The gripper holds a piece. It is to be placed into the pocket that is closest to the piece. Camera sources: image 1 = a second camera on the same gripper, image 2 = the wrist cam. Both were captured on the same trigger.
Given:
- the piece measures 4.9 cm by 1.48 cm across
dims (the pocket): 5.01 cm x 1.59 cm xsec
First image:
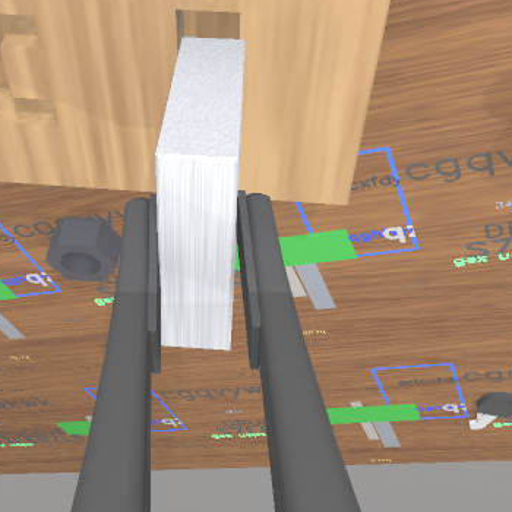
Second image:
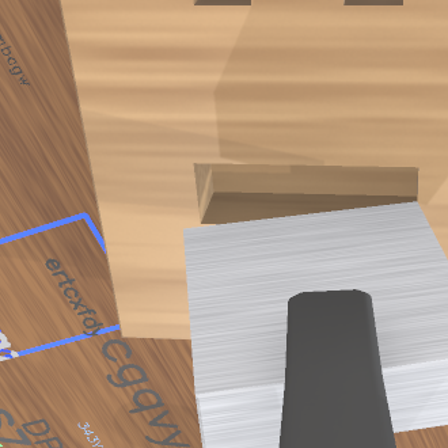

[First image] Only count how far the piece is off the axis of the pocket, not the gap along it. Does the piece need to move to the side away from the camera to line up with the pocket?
Yes
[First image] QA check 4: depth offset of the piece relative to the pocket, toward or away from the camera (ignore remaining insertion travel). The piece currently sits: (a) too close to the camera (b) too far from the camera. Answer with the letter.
a
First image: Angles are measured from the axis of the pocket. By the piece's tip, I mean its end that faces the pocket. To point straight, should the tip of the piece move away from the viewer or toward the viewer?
toward
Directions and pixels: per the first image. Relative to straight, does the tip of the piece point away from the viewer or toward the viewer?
away
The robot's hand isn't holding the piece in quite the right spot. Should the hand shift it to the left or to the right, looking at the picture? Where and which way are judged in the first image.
It should shift it to the left.
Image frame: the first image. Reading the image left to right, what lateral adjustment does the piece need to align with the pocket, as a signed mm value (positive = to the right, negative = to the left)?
-2.2 mm
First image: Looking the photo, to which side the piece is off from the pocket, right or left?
Right
